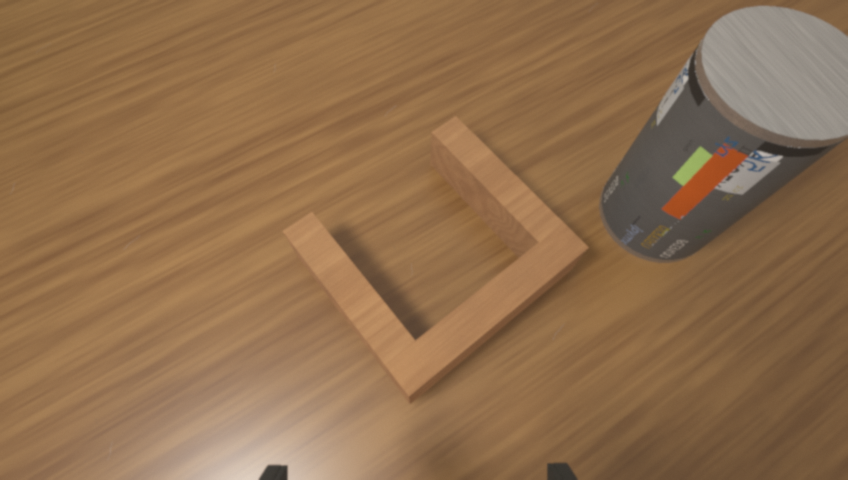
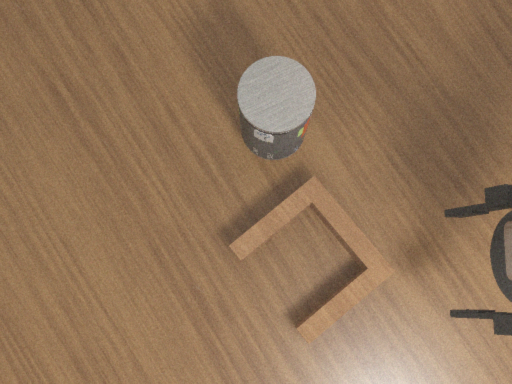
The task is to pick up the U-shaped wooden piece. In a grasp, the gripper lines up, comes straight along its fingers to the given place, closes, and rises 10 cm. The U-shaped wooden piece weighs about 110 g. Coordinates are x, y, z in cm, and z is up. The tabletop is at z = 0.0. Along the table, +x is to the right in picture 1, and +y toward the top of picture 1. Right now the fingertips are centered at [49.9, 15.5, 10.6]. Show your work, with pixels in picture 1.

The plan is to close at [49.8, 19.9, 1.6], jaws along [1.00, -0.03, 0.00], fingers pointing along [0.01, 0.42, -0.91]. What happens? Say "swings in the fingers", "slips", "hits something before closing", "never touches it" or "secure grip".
Open fingertips: [338, 383] and [493, 388]
Their height above the table: 1.6 cm
Way in: clear.
The fingers overlap it by 1.9 cm from their tips.
They meet a corner or a slope.
That's too steep for friction to hold.
Answer: slips
